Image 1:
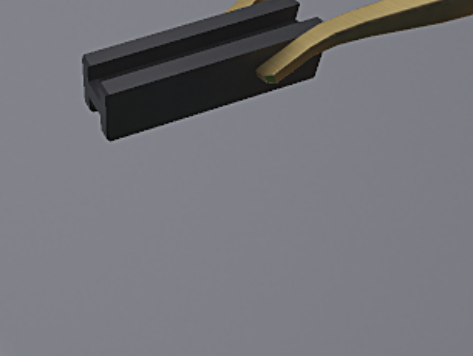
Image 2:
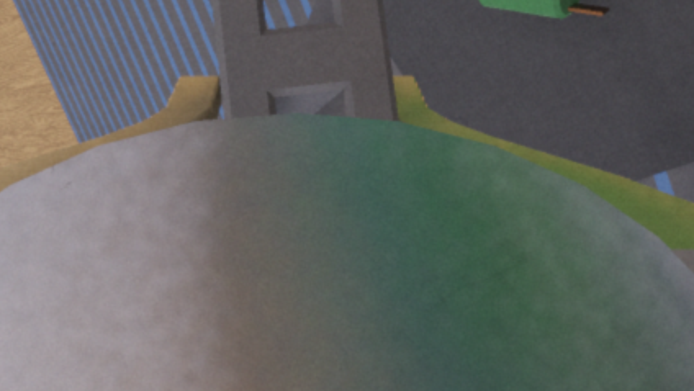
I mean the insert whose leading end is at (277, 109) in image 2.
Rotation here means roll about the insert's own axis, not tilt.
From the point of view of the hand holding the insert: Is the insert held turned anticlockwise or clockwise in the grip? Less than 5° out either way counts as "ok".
Anticlockwise
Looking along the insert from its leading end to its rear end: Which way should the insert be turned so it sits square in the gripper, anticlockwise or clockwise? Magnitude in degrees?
Anticlockwise, 6.8°
